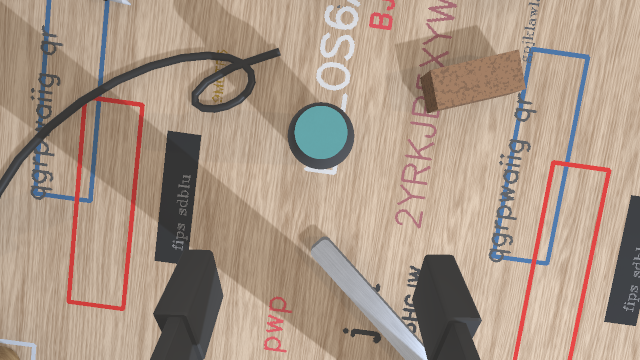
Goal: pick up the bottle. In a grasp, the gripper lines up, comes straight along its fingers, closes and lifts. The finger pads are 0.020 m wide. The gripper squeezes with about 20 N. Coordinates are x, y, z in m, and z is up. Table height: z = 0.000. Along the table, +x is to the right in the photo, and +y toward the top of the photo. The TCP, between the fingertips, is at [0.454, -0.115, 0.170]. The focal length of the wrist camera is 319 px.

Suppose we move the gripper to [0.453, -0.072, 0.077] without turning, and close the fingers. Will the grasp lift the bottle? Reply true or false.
true
